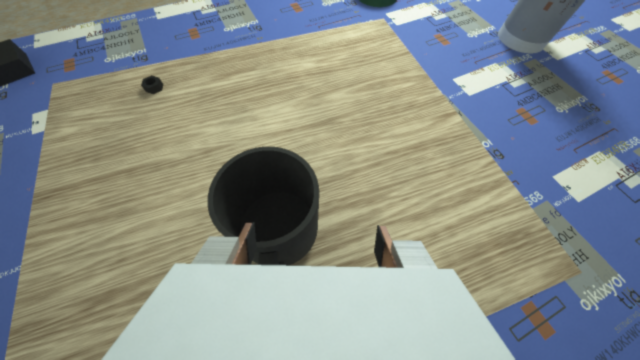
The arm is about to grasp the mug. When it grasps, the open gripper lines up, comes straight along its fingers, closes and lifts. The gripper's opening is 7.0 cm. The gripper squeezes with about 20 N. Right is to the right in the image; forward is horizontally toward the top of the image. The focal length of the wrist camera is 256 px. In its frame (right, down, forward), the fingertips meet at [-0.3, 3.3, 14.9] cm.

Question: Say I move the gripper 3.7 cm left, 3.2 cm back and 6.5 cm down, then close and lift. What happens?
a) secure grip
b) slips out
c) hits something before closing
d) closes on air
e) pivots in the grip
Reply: a

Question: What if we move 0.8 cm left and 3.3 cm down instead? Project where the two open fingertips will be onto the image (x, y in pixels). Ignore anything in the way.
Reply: [253, 248] and [353, 250]

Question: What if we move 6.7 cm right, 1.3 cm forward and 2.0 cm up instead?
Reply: [374, 203] and [502, 206]

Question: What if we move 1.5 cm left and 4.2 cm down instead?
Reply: [247, 251] and [342, 253]
